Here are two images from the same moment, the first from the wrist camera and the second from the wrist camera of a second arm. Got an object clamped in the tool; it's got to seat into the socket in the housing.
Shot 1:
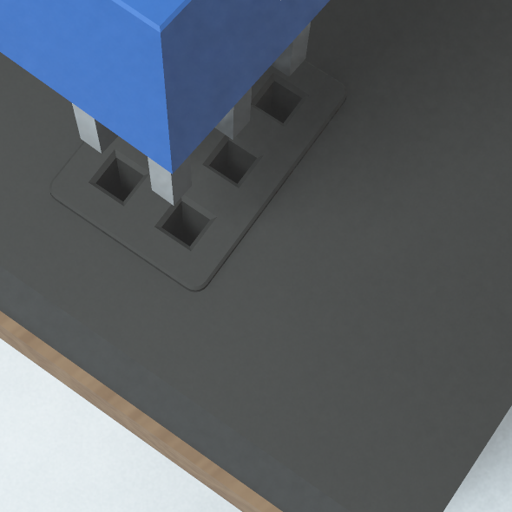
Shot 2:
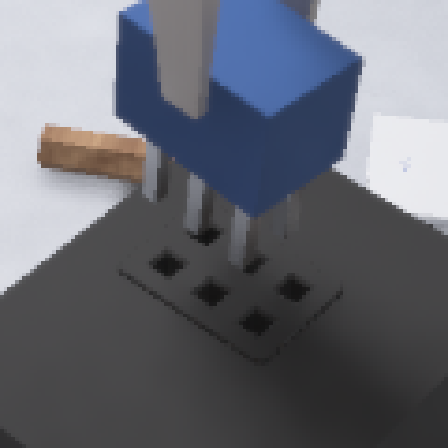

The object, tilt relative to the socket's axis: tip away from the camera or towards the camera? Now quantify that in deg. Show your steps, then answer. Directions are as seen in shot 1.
If it were straight, the object would be seen about 28° from end-on
It's seen about 33° from end-on
Its rear end leans 33 - 28 = 5° away from the camera, so its tip points towards the camera
So: towards, 5°
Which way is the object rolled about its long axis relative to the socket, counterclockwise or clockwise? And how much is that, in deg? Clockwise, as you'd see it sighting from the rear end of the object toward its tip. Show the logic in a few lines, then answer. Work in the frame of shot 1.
Across its tip, its midline runs from (148, 67) to (241, 130)
Matched to the socket, that would run from (146, 69) to (243, 127)
So it's rolled about 3° clockwise
So: clockwise, 3°
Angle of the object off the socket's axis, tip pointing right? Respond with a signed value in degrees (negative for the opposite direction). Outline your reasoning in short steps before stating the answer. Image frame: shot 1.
Tip at (194, 98)
10 mm back along its center line: (192, 52)
If it were straight, that would be at (194, 57)
The difference has a component of 1.6 px left
At about 8.22 px/mm, that's 1.6 / 8.22 = 0.2 mm
Its rear end leans asin(0.2 / 10) = 1° that way, so its tip points right
So: 1
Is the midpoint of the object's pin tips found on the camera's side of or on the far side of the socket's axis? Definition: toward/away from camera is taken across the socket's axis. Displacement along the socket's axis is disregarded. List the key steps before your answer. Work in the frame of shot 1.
Shot 1: tip at (194, 98), socket at (200, 138)
Shot 2: tip at (218, 212), socket at (230, 275)
Let g be the gap along the axis, d the offset away from shot 1's camera, and s the offset to the right in shot 1
s ≈ -0.8 mm
In shot 1 it looks 5.1 mm out along the axis: 0.44 g + 0.9 d + 0.01 s = 5.1
In shot 2 it looks 12.4 mm out along the axis: 0.68 g - 0.05 d - 0.74 s = 12.4
Solving: g = 17.2 mm, d = -2.7 mm
So: camera's side
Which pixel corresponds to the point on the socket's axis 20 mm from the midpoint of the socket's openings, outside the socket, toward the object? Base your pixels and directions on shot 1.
(200, 68)
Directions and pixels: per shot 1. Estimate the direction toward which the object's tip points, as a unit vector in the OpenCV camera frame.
[0.03, 0.34, 0.94]
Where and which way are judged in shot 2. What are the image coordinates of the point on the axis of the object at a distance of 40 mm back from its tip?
(238, 54)
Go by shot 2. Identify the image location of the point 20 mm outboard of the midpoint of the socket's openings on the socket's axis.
(232, 207)
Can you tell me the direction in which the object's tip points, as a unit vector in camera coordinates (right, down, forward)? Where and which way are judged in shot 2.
[-0.09, 0.64, 0.76]
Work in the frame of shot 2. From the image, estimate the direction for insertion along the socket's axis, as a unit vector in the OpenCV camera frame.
[-0.01, 0.64, 0.77]
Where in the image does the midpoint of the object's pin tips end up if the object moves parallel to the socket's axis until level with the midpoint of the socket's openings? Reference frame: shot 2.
(217, 271)
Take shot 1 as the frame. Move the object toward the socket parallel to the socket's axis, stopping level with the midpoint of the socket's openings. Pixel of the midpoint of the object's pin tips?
(194, 155)
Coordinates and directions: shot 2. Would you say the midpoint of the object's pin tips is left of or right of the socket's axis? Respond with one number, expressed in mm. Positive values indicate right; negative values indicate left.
-2.8
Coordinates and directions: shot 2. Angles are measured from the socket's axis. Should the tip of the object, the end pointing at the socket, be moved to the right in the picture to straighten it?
Yes
